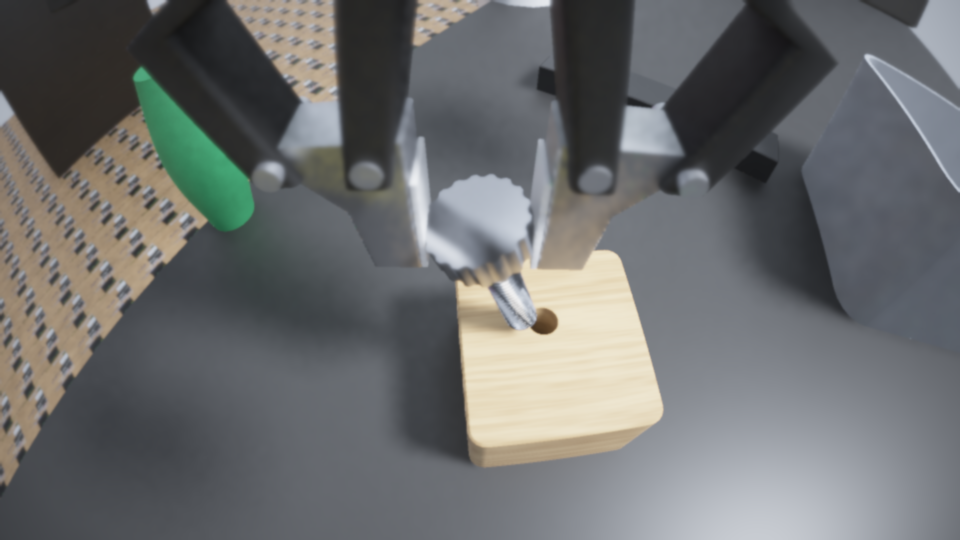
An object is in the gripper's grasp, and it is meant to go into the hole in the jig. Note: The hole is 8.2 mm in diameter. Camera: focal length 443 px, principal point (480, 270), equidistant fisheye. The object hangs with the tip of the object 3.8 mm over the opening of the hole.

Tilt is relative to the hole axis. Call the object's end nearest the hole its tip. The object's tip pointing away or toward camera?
away
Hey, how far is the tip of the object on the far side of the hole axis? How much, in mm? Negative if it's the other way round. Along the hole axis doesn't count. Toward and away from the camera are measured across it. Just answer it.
-2.3
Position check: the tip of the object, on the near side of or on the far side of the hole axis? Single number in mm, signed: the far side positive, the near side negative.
-2.3
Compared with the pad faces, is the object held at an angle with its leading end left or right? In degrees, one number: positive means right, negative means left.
16
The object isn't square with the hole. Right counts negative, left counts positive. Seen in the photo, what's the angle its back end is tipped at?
14°
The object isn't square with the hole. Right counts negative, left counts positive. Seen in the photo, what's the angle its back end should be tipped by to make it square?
-14°
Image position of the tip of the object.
(521, 316)
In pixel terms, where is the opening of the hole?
(543, 321)
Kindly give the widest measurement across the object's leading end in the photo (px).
30 px
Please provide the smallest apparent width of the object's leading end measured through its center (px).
27 px
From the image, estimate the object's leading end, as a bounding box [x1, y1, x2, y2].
[506, 302, 536, 330]
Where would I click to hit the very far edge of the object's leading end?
(524, 302)
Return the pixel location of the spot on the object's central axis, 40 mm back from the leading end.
(480, 230)
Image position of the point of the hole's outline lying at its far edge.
(546, 307)
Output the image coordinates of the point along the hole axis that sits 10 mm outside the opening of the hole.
(548, 301)
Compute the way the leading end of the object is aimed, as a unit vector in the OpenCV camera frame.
[0.26, 0.46, 0.85]
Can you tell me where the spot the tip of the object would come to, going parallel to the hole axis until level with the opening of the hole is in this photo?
(520, 323)
